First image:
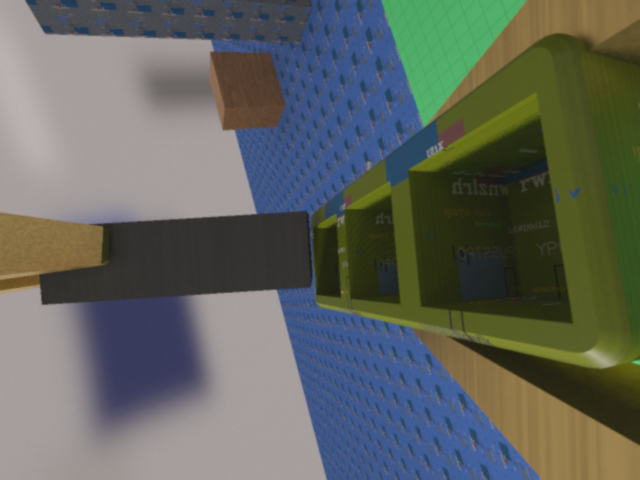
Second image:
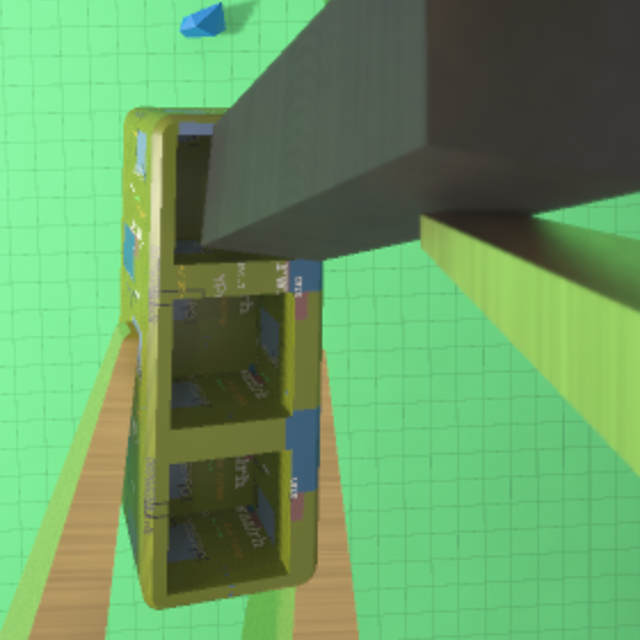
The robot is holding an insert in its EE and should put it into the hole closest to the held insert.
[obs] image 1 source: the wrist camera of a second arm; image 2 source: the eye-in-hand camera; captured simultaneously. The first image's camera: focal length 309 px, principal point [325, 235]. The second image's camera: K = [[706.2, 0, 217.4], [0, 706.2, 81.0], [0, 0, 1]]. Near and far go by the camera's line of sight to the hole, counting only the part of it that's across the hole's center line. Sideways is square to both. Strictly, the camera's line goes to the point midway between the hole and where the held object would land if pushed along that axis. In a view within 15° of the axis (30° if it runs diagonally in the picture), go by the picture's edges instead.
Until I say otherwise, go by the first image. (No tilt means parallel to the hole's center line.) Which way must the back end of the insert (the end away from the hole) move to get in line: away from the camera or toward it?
Toward it
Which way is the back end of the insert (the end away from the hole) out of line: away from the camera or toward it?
Away from the camera
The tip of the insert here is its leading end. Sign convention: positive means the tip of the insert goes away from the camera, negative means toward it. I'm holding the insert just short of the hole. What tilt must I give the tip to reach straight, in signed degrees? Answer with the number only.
18
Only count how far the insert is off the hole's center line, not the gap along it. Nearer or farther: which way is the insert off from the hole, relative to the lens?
Farther
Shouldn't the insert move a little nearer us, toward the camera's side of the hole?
Yes
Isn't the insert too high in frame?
Yes
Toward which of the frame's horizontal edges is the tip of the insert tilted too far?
Toward the top edge
